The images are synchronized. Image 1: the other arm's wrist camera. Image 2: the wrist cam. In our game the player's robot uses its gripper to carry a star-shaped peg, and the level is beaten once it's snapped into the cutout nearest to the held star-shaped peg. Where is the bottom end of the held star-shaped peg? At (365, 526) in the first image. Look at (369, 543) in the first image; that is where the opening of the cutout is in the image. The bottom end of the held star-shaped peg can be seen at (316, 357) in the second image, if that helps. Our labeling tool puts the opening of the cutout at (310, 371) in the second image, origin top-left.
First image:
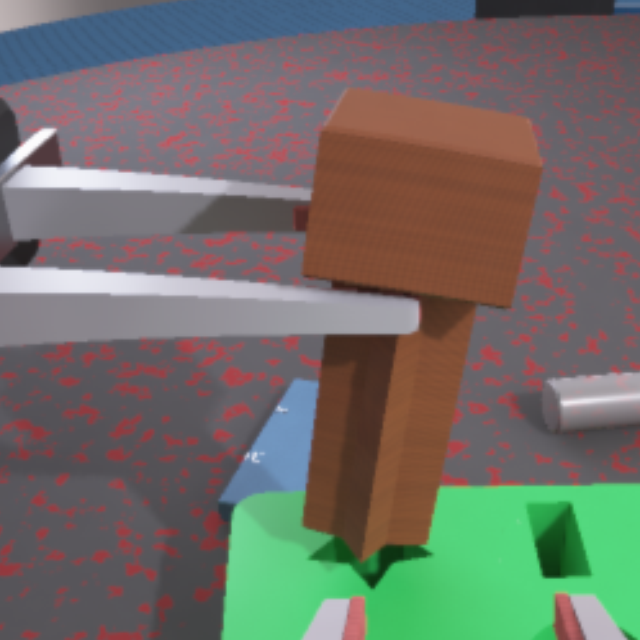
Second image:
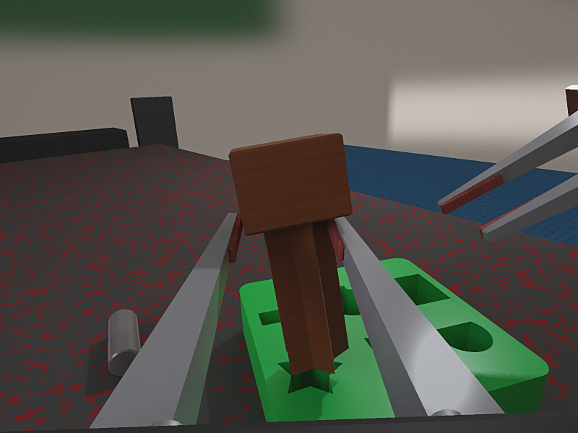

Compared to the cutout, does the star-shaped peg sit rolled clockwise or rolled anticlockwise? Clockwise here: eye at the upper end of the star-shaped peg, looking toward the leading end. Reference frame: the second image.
Clockwise
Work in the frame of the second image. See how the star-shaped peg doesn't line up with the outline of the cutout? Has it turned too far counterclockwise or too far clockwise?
clockwise
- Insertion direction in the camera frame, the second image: [0.04, 0.94, 0.33]
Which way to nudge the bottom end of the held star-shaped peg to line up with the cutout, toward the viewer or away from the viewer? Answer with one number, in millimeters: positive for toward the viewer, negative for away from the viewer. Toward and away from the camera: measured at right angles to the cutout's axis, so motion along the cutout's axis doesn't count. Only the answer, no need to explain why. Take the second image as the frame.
-0.1
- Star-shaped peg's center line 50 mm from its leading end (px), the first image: (394, 352)
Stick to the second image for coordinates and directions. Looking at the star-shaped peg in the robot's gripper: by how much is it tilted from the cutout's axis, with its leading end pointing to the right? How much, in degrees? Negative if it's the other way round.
8
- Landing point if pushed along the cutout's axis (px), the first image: (365, 551)
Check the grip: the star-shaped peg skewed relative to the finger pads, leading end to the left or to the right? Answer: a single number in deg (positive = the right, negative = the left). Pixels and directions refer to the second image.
9
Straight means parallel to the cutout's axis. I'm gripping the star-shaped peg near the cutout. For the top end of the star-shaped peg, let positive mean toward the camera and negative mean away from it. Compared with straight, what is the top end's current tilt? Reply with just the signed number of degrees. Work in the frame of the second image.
-6
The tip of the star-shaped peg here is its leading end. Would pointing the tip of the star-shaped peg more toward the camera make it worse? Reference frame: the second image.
Yes
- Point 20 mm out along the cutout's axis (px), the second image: (309, 338)
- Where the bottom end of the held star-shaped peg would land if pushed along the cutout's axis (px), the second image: (316, 371)
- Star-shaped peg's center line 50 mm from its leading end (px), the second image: (300, 263)
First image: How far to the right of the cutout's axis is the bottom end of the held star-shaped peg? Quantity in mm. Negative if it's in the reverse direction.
-1.0
